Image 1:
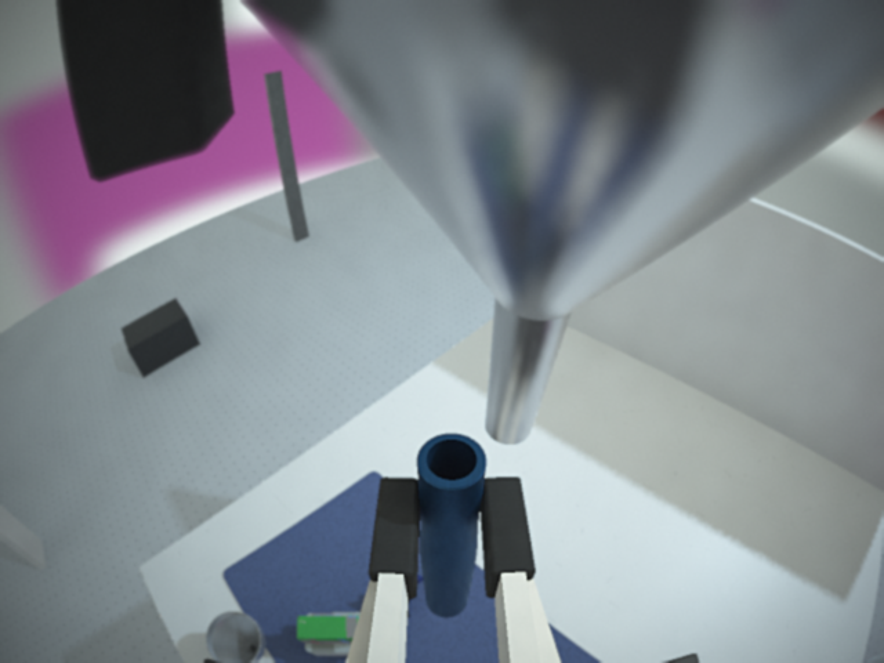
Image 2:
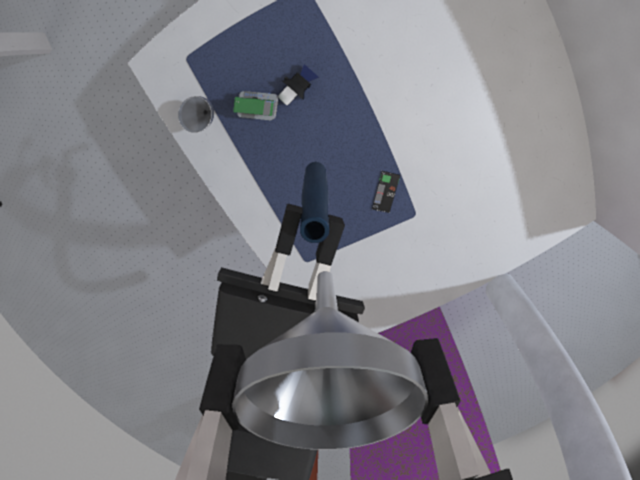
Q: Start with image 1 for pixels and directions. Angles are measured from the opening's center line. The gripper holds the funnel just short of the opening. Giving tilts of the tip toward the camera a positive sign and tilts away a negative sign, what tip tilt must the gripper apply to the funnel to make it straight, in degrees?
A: +2°

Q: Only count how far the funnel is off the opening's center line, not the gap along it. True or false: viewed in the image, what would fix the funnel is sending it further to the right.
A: False

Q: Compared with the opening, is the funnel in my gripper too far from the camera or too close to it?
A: It's too close to the camera.

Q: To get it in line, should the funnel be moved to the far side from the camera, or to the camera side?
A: To the far side from the camera, 8.8 mm.
